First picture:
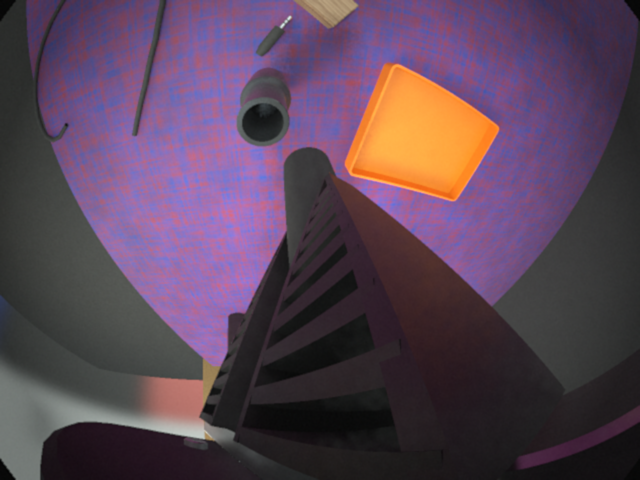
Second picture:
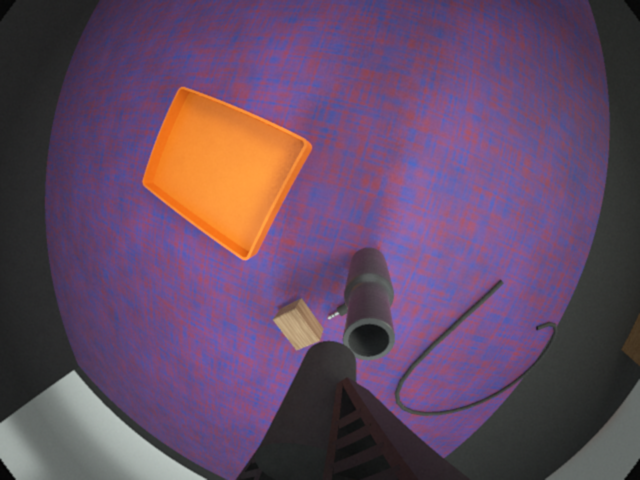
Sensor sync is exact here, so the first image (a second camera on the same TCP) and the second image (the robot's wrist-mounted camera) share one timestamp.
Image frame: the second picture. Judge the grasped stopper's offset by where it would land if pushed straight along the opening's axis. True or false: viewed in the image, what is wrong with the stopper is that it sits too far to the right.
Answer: False

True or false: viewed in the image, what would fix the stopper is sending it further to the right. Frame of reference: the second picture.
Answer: True

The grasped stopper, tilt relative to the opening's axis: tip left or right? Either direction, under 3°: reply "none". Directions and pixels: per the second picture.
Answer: none

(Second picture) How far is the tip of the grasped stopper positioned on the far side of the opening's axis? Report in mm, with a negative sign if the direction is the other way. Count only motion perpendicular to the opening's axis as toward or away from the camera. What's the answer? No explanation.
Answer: -12

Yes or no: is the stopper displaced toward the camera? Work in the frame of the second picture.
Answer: Yes

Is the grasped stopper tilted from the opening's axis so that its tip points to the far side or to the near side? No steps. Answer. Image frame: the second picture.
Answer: far side
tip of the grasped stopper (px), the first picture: (306, 167)
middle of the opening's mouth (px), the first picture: (262, 122)
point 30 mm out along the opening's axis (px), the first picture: (260, 148)
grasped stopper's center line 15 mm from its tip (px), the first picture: (312, 193)
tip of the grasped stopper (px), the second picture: (330, 362)
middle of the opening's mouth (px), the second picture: (368, 341)
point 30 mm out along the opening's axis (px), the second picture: (367, 386)
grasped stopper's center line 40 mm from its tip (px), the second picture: (306, 461)
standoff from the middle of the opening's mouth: 32 mm
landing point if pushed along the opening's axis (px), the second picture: (340, 317)
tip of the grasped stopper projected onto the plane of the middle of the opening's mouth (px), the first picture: (298, 136)

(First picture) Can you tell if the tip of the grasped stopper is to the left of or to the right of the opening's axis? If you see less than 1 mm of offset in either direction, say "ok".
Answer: right

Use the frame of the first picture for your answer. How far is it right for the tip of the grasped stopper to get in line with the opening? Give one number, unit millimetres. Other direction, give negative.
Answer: -16
